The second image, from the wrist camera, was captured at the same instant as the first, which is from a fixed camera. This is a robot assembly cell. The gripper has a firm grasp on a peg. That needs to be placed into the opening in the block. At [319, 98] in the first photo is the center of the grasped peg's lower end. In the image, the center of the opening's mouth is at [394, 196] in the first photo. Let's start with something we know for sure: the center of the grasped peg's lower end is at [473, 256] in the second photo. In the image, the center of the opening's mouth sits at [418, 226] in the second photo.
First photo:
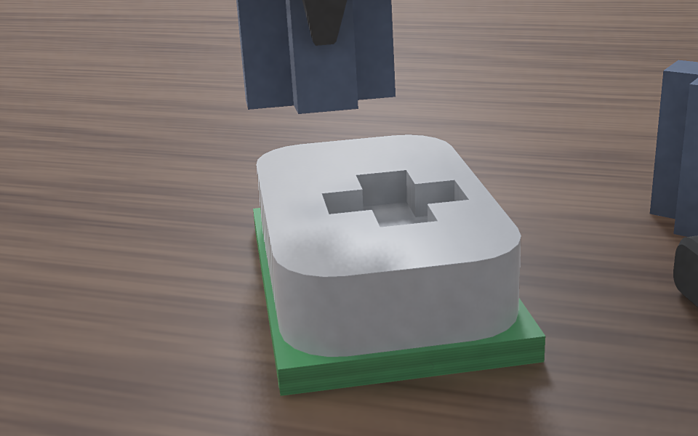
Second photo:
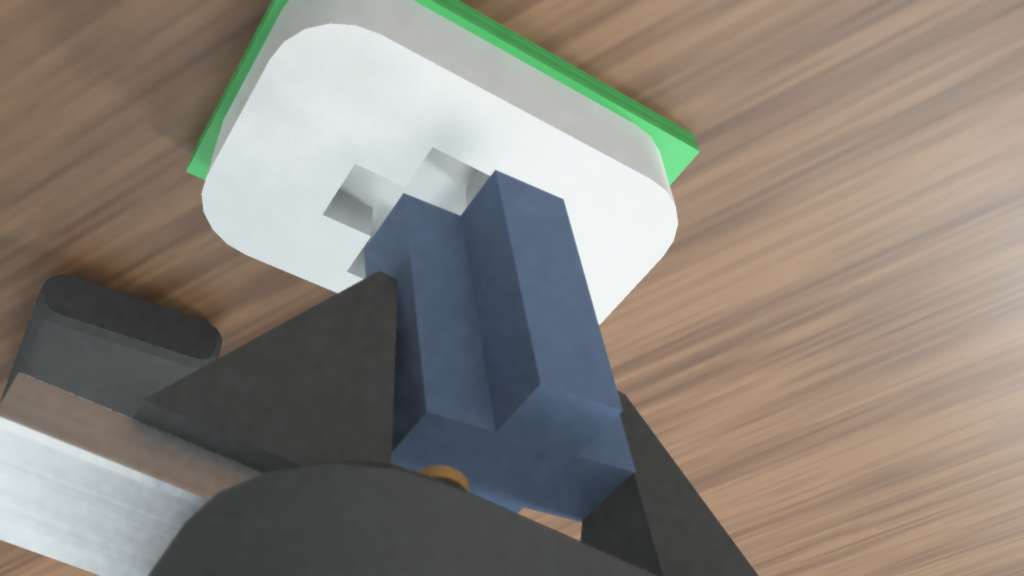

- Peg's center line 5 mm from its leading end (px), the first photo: [317, 74]
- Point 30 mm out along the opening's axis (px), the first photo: [390, 63]
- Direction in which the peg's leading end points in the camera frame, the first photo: [0.06, 0.95, 0.30]
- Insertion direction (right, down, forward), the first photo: [0.05, 0.91, 0.40]
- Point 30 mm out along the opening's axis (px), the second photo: [415, 346]
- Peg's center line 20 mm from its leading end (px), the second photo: [490, 355]
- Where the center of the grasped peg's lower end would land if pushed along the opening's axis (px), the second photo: [470, 167]
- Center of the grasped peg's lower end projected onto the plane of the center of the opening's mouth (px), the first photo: [325, 201]
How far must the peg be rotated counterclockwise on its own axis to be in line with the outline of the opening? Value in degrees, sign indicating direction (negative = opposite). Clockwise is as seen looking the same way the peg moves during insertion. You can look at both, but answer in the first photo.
0
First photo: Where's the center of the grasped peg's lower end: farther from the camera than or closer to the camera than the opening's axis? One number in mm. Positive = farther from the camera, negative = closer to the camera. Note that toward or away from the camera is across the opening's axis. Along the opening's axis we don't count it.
-1.1
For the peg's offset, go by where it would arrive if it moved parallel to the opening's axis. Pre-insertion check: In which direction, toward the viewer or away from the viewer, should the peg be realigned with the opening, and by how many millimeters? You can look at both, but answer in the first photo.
Away from the viewer, 1.1 mm
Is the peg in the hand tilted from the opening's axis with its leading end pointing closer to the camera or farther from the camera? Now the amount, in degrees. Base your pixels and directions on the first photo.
6 degrees closer
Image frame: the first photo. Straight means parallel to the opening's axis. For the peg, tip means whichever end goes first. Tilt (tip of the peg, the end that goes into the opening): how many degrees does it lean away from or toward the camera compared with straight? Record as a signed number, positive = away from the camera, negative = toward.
-6°
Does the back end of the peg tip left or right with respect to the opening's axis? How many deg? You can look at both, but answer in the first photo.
1 degree left
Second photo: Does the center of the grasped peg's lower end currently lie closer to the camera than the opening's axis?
Yes
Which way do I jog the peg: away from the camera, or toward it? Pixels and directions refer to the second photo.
away
